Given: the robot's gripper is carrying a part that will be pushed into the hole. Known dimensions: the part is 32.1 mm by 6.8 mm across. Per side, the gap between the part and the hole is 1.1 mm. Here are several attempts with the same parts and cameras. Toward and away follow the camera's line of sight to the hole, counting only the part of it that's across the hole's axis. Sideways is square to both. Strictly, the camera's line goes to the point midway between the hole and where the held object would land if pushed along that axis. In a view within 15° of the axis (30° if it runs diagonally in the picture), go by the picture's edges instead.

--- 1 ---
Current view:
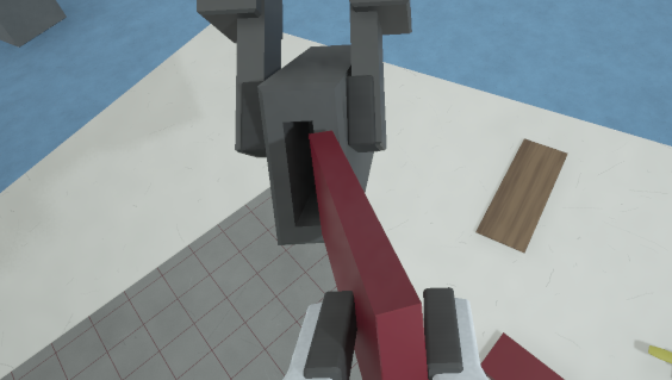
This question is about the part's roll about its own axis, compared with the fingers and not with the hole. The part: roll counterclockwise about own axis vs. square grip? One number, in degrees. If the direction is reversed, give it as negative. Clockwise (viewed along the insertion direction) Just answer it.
2.8
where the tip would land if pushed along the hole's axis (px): [328, 177]
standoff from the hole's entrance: 3.8 mm

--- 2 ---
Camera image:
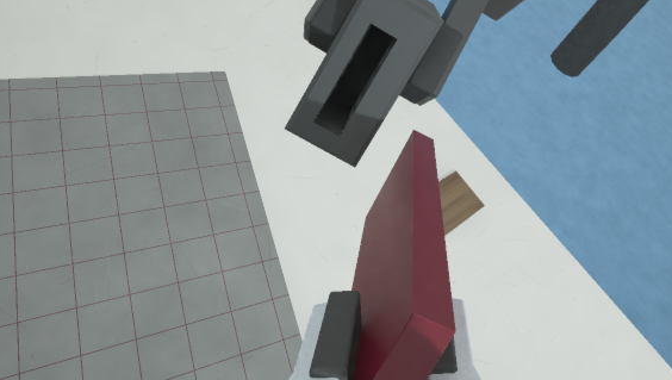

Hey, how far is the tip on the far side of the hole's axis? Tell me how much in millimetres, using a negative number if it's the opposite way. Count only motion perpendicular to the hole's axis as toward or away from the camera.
26.7

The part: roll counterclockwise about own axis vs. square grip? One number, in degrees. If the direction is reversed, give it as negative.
-29.2
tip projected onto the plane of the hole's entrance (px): [399, 178]

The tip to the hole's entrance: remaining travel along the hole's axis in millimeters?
Hard to tell from nearly end-on: roughly 0 to 12 mm. A look from the side would settle it.
